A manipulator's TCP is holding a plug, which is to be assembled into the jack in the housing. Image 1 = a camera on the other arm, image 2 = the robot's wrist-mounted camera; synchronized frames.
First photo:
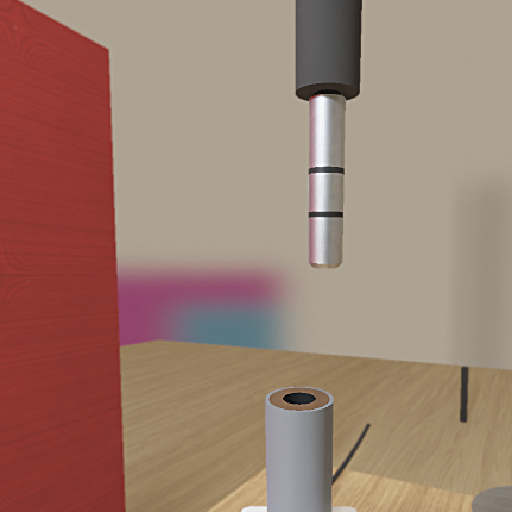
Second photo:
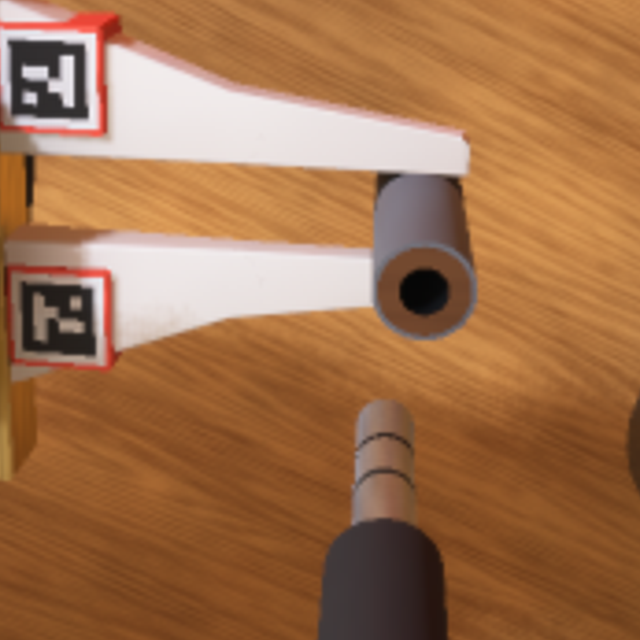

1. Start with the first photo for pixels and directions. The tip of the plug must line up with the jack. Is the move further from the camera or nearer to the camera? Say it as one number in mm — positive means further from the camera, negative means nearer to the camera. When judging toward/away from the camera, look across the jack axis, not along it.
4.8
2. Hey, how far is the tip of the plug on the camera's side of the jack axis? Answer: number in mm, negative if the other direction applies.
4.8
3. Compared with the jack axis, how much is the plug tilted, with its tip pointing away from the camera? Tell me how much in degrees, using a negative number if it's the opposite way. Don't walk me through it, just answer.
0
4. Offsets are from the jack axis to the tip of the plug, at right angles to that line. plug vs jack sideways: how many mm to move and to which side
4.9 mm, left
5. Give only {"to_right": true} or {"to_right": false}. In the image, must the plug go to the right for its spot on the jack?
{"to_right": false}
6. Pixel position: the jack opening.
[299, 398]
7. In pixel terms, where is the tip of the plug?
[325, 267]
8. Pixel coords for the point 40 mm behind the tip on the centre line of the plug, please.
[328, 30]
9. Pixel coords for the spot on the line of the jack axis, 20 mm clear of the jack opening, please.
[299, 302]
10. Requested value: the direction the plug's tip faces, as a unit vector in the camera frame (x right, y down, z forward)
[0.00, 0.98, 0.18]
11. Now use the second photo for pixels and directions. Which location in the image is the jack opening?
[424, 291]
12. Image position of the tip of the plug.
[385, 420]
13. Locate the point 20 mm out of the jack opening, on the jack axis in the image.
[428, 355]
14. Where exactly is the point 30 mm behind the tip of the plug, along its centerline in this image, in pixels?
[383, 571]
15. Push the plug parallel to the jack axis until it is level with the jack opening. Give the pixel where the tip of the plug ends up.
[386, 324]
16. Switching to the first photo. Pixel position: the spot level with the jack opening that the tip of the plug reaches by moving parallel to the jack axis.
[323, 407]
